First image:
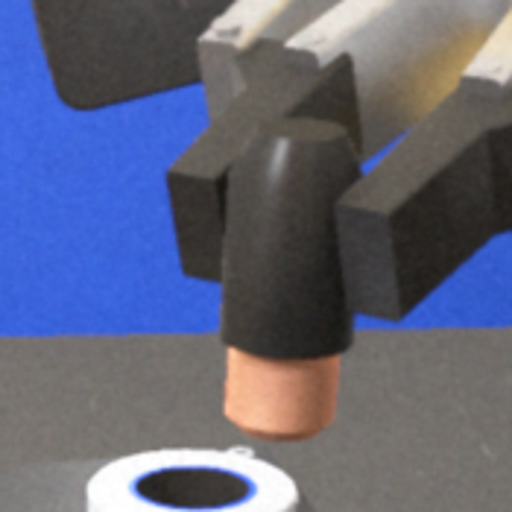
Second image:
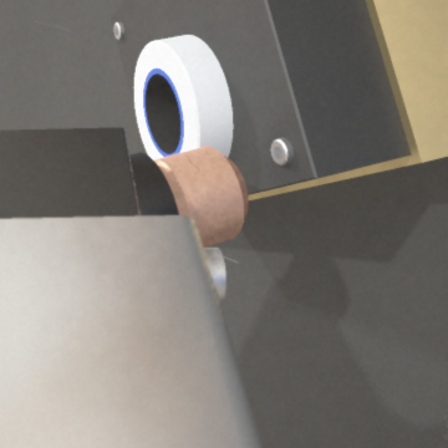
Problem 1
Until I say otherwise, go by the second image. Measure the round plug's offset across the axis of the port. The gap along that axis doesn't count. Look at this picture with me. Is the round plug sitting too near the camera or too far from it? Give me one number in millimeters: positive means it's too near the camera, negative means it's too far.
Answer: +20.7 mm
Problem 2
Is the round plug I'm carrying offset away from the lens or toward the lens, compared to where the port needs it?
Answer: It's offset toward the lens.
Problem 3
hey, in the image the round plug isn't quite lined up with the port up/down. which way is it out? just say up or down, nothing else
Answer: down
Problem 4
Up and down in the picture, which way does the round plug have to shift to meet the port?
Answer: Up
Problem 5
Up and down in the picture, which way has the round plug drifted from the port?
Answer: Down
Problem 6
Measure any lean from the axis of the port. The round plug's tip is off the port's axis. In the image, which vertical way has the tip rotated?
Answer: Up
